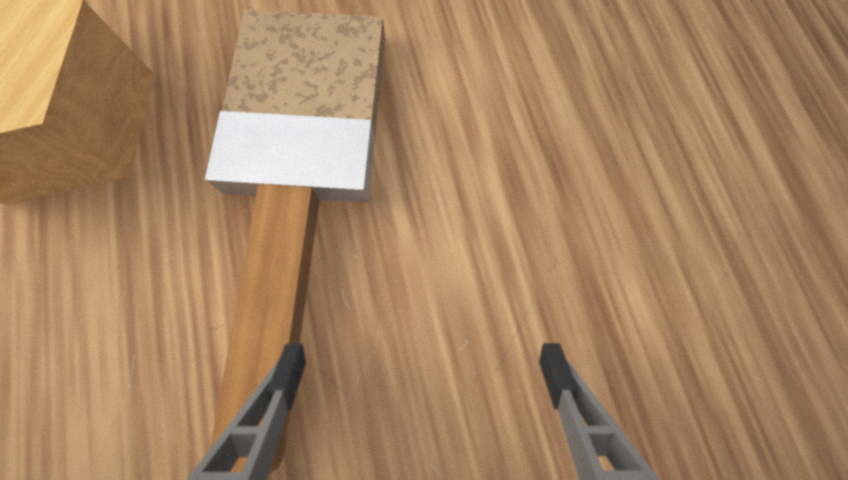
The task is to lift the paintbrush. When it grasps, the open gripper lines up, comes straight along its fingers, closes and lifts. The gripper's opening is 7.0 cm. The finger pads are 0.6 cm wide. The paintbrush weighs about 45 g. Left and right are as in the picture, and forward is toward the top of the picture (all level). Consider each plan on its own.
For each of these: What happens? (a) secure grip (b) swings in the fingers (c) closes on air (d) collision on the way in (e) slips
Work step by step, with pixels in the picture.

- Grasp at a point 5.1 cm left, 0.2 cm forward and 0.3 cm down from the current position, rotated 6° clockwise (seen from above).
Open fingertips: [145, 333] and [370, 358]
Their height above the table: 1.1 cm
Way in: clear.
The fingers overlap it by 0.5 cm from their tips.
Width at the pads: 1.7 cm
Once gripped, the pads press on it head-on.
Weight: about 45 g
Center of mass: [293, 173]
The pads can hold that.
Answer: a

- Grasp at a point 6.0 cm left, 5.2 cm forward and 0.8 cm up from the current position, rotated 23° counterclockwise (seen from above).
Open fingertips: [119, 222] and [337, 140]
Their height above the table: 2.2 cm
Way in: clear.
Between the pads: nothing. They close 1.0 cm short of it.
Answer: c

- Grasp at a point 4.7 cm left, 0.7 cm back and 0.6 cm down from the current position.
Open fingertips: [155, 378] and [385, 377]
Their height above the table: 0.8 cm
Way in: clear.
The fingers overlap it by 0.8 cm from their tips.
Width at the pads: 1.7 cm
Once gripped, the pads press on it head-on.
Weight: about 45 g
Center of mass: [293, 173]
The pads can hold that.
Answer: a
